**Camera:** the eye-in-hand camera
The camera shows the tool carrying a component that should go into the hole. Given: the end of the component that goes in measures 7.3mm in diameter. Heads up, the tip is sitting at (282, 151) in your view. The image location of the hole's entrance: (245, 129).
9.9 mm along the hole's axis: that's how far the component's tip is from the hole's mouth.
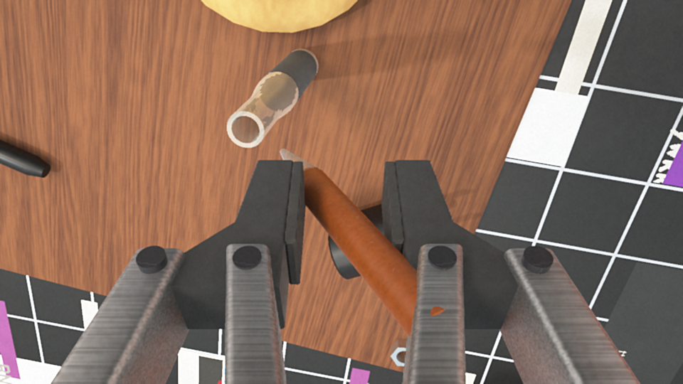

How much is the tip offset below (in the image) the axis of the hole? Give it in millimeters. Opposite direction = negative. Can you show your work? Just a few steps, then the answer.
Tip at (282, 151), hole at (245, 129)
Gap along the axis ≈ 9.9 mm
Pushed straight in, it lands at (290, 137)
Its miss has a component of 6.3 px down in the image
Scale that way ≈ 3.54 px/mm
Offset = 6.3 / 3.54 = 1.8 mm
Answer: 1.8
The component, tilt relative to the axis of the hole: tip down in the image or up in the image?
up
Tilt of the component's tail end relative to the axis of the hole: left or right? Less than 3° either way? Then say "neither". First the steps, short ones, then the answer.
Tip at (282, 151)
50 mm back along its center line: (381, 265)
If it were straight, that would be at (214, 264)
The difference has a component of 158.1 px right
At about 5.95 px/mm, that's 158.1 / 5.95 = 26.6 mm
Its tail end leans asin(26.6 / 50) = 32° that way, so its tip points left
Answer: right
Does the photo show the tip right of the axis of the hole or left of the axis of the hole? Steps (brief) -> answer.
Tip at (282, 151), hole at (245, 129)
Gap along the axis ≈ 9.9 mm
Pushed straight in, it lands at (290, 137)
Its miss has a component of 45.0 px right
Scale that way ≈ 3.65 px/mm
Offset = 45.0 / 3.65 = 12.3 mm
Answer: right
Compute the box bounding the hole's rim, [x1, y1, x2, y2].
[231, 115, 259, 143]
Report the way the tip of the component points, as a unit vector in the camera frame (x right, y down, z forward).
[-0.43, -0.46, 0.78]
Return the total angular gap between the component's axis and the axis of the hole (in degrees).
32
